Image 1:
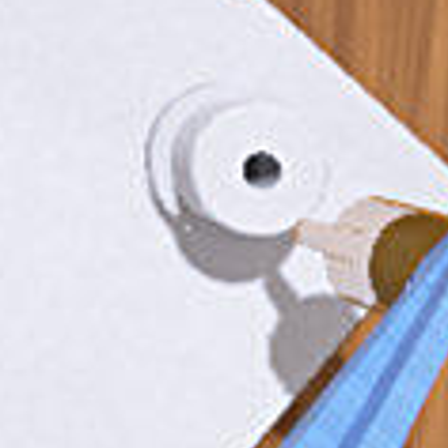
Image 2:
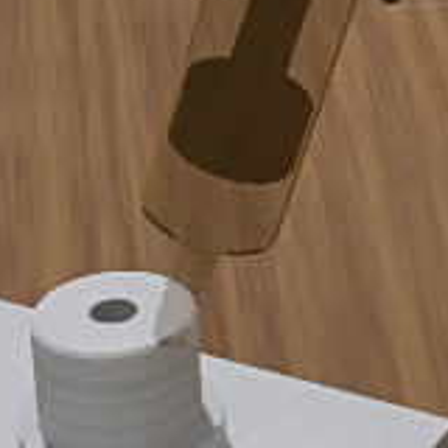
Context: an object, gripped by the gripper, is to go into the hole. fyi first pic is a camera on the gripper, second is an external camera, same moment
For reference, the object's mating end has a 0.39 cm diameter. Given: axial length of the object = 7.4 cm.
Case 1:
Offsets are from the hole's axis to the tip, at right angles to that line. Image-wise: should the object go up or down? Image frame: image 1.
Up

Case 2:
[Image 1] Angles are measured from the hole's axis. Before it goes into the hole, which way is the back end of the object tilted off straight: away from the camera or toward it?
The back end is tilted 18.8° away from the camera.

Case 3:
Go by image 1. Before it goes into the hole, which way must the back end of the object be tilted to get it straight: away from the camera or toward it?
The back end must be tilted 18.8° toward the camera.

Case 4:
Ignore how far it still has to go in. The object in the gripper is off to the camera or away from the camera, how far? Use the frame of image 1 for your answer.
Away from the camera, 6.5 mm.

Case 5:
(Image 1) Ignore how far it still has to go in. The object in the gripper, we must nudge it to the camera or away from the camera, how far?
To the camera, 6.5 mm.

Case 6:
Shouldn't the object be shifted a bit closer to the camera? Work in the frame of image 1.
Yes
